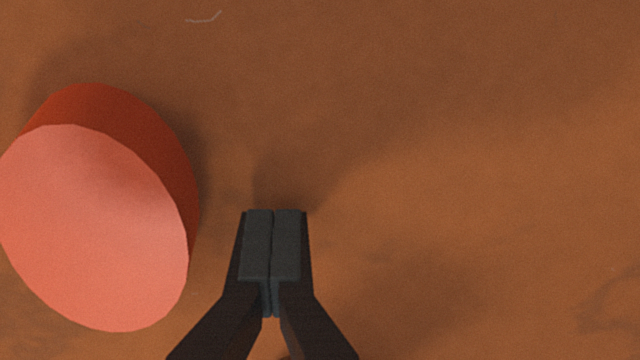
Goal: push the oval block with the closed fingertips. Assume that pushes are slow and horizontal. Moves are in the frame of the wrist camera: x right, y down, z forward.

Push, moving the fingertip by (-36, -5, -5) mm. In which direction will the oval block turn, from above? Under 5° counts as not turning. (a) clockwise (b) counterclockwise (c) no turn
b

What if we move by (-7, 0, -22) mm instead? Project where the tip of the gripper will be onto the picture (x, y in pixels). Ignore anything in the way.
(240, 238)

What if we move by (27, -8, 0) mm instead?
(363, 205)
